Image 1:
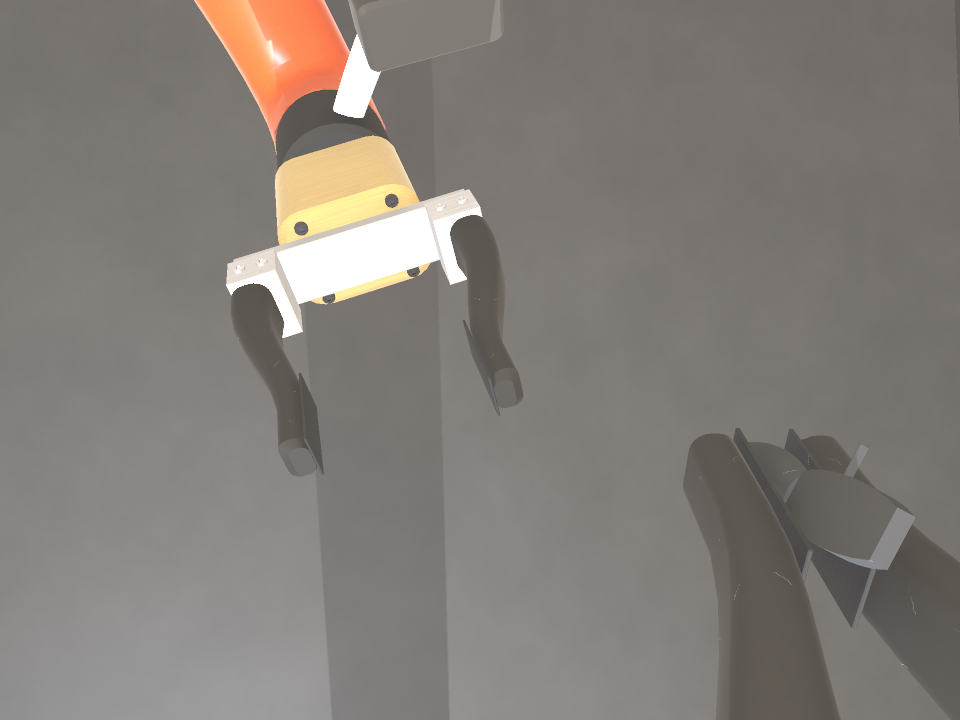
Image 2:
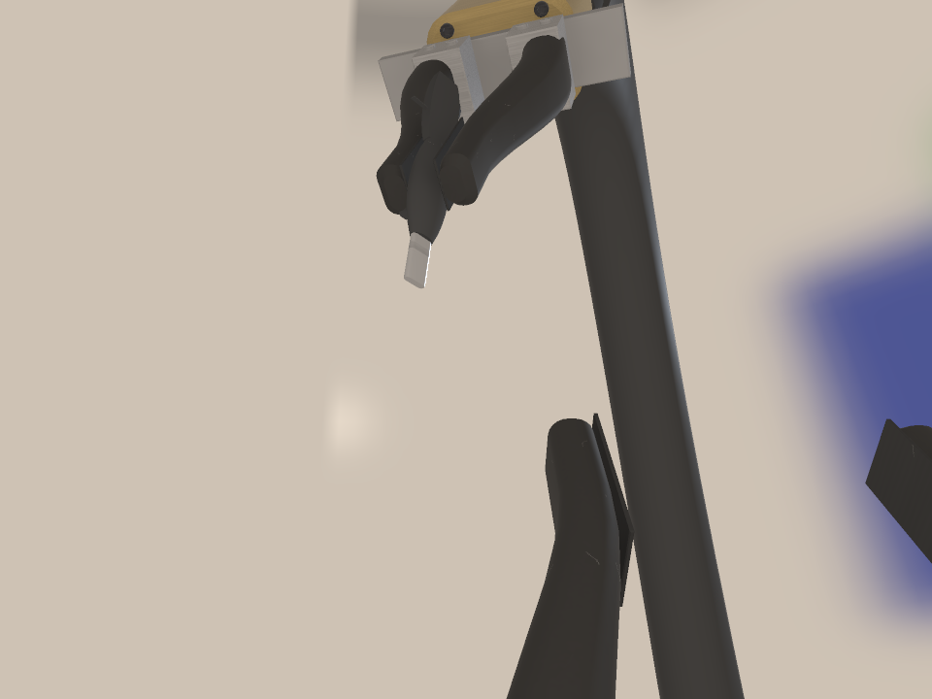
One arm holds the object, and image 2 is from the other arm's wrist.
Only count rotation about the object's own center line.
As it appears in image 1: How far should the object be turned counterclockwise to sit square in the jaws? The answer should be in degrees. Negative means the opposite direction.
26

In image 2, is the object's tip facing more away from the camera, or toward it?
Toward
